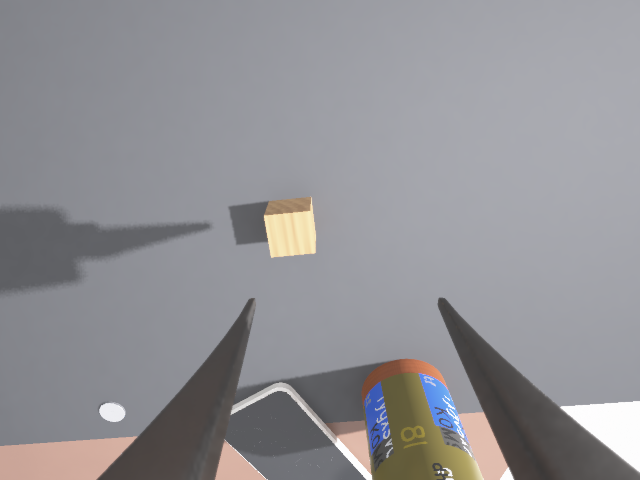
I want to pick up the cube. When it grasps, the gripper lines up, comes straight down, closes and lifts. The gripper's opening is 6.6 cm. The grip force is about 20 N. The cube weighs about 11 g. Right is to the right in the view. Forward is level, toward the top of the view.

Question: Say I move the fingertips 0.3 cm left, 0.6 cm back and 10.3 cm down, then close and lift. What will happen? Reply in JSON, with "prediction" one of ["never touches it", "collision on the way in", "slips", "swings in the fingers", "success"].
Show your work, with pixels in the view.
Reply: Open fingertips: (275, 218) and (385, 218)
Their height above the table: 1.3 cm
Way in: a finger hits the cube at (272, 223).
Answer: {"prediction": "collision on the way in"}

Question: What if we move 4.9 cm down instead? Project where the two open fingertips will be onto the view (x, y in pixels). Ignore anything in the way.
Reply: (270, 245) and (410, 245)

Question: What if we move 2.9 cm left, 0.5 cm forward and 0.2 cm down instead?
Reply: (174, 287) and (357, 287)

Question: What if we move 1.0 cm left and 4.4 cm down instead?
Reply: (247, 250) and (390, 249)

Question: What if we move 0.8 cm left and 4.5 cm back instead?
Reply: (243, 396) and (405, 395)

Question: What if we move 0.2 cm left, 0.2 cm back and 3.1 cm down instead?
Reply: (260, 266) and (412, 265)

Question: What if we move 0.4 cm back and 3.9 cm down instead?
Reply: (267, 262) and (412, 262)

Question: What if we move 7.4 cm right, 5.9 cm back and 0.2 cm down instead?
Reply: (439, 416) and (594, 416)
